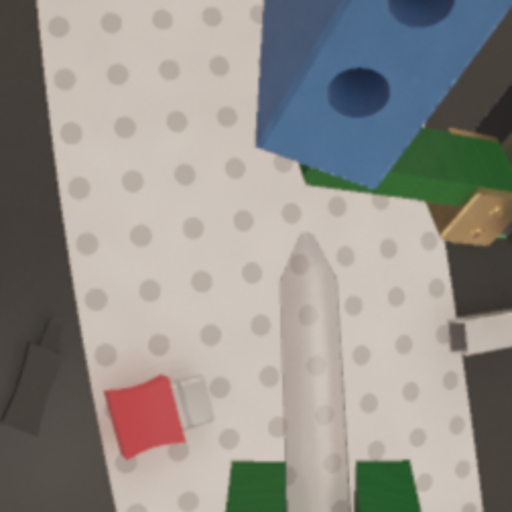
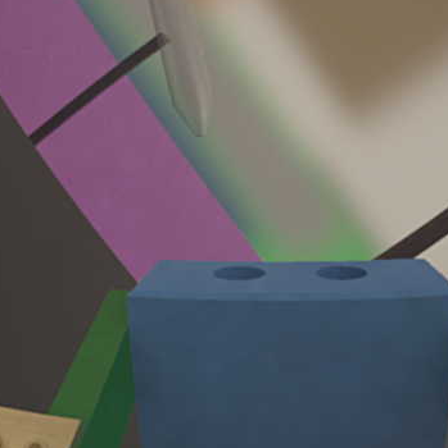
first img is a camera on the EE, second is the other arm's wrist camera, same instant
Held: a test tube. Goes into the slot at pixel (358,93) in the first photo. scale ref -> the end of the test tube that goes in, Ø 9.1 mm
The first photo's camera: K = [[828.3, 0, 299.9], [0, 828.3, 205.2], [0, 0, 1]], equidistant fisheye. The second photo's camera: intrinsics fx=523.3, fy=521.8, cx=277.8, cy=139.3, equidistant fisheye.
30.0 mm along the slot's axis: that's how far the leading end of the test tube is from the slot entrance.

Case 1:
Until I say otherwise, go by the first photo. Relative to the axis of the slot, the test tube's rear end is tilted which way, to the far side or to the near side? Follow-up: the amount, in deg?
Far side, 15°
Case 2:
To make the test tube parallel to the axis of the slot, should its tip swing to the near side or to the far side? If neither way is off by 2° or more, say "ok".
Far side
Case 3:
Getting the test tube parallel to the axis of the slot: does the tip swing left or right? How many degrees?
Right, 1°
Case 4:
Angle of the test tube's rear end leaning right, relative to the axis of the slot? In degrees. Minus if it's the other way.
1
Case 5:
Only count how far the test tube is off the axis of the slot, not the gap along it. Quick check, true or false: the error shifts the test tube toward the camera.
False
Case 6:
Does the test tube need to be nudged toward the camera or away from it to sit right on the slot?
Toward it
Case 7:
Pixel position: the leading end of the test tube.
(306, 235)
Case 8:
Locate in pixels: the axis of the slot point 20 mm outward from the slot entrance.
(365, 168)
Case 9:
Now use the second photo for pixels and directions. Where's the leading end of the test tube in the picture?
(200, 135)
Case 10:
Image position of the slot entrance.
(239, 273)
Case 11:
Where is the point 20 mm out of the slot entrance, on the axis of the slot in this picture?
(238, 182)
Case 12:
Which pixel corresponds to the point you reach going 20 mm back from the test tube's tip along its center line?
(180, 49)
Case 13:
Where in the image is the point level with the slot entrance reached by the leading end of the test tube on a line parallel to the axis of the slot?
(202, 264)
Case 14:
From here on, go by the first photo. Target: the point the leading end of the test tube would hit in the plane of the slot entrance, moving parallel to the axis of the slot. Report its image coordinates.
(305, 115)
